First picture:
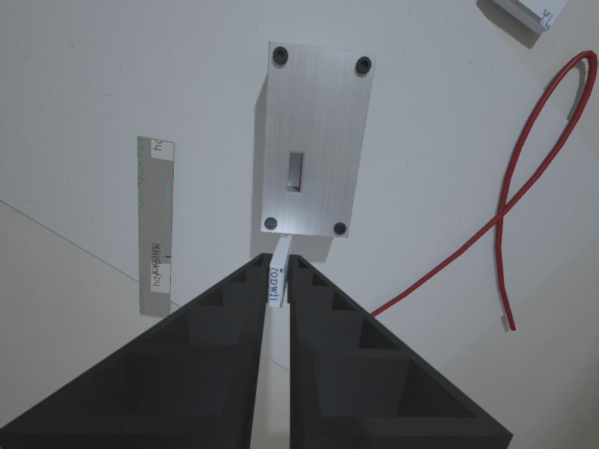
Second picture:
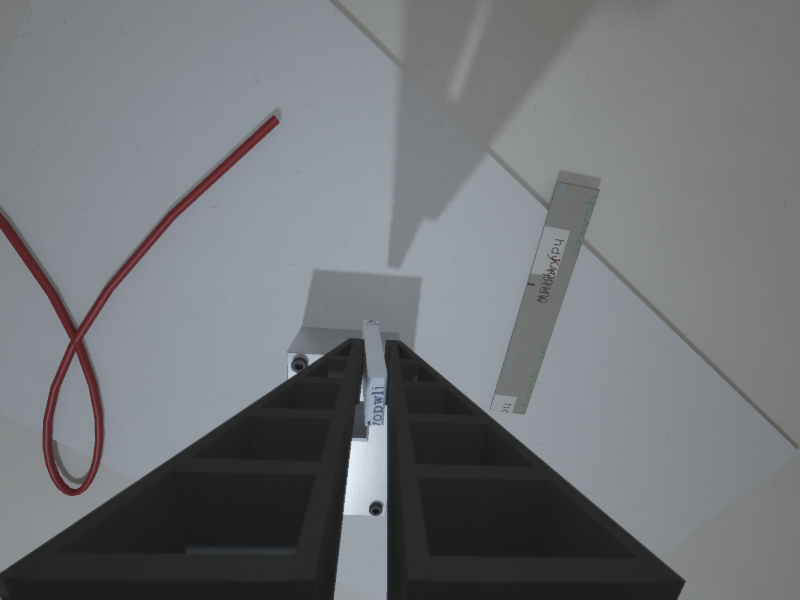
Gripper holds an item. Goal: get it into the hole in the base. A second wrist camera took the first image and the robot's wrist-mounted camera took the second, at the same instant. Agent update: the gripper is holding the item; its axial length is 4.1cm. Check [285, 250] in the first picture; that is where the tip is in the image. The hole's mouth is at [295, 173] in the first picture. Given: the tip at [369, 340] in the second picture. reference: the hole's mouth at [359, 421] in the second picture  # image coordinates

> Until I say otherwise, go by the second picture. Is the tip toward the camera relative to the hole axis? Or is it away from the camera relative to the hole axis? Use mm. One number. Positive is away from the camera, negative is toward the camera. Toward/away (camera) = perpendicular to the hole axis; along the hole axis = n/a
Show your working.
Tip at [369, 340], hole at [359, 421]
Gap along the axis ≈ 2.6 mm
Pushed straight in, it lands at [369, 337]
Its miss has a component of 84.4 px toward the camera
Scale that way ≈ 2.01 px/mm
Offset = 84.4 / 2.01 = 42.0 mm
Answer: -42.0
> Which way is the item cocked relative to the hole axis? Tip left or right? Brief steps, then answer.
Tip at [369, 340]
30 mm back along its center line: [373, 381]
If it were straight, that would be at [365, 378]
The difference has a component of 8.7 px right
At about 3.04 px/mm, that's 8.7 / 3.04 = 2.9 mm
Its tail end leans asin(2.9 / 30) = 6° that way, so its tip points left
Answer: left
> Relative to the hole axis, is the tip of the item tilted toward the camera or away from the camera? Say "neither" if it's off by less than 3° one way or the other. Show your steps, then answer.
Tip at [369, 340]
30 mm back along its center line: [373, 381]
If it were straight, that would be at [365, 378]
The difference has a component of 2.8 px away from the camera
At about 2.67 px/mm, that's 2.8 / 2.67 = 1.0 mm
Its tail end leans asin(1.0 / 30) = 2° that way, so its tip points toward the camera
Answer: neither
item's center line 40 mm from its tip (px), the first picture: [275, 287]
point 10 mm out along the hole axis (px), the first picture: [295, 175]
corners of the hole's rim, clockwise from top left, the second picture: [353, 402], [368, 403], [366, 440], [351, 439]
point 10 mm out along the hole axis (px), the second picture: [358, 436]
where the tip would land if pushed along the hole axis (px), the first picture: [285, 248]
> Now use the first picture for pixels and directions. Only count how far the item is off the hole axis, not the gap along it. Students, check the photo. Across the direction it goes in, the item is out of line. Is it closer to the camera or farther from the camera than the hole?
Farther
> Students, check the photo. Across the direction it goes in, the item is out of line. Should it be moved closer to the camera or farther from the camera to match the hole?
Closer
